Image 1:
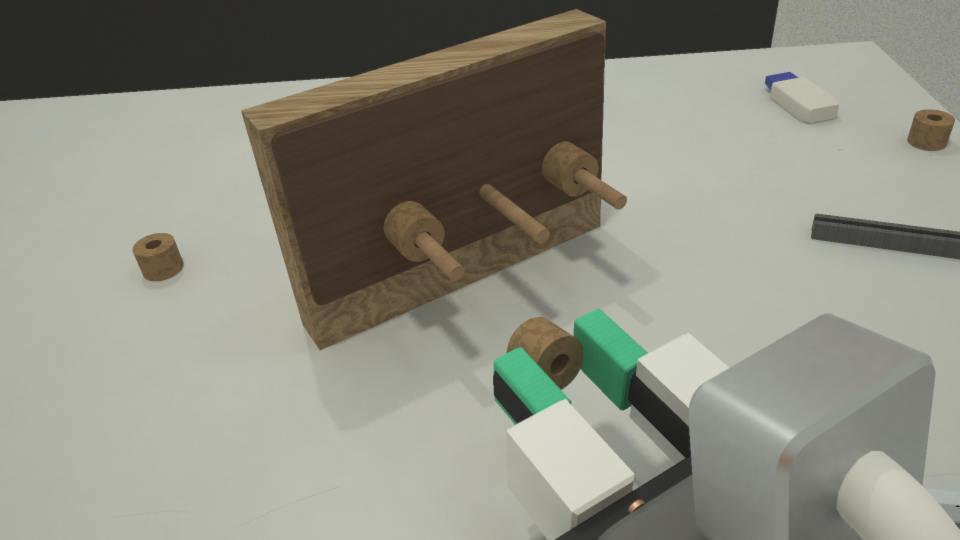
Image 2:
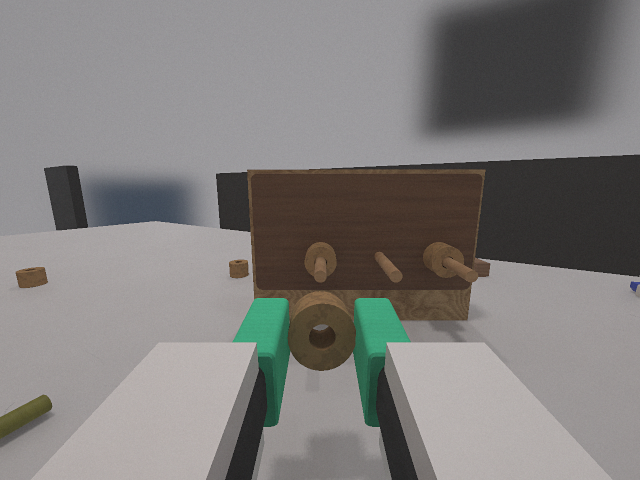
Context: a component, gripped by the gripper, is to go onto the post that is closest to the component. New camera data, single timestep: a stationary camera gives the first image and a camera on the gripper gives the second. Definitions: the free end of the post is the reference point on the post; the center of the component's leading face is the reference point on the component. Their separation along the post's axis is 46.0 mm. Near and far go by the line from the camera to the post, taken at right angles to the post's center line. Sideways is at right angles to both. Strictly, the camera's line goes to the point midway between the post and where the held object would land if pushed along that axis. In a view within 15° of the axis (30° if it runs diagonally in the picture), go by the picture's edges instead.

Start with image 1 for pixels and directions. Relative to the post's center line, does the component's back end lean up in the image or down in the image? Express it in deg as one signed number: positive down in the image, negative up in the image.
-6.7
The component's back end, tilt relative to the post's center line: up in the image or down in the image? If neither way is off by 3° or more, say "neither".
up
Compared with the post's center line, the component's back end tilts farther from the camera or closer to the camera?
closer
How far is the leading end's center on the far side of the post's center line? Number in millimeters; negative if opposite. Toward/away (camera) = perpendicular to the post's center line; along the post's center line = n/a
-0.5
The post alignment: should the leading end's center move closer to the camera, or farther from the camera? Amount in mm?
farther, 0.5 mm
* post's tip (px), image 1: (457, 273)
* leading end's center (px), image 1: (530, 344)
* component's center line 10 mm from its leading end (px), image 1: (550, 357)
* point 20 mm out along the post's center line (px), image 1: (486, 302)
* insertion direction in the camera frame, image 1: [-0.53, -0.49, 0.69]
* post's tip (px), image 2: (320, 276)
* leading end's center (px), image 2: (319, 319)
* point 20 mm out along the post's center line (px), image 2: (320, 291)
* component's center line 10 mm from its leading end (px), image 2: (321, 331)
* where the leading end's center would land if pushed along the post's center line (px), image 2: (320, 275)
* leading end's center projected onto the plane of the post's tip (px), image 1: (457, 272)
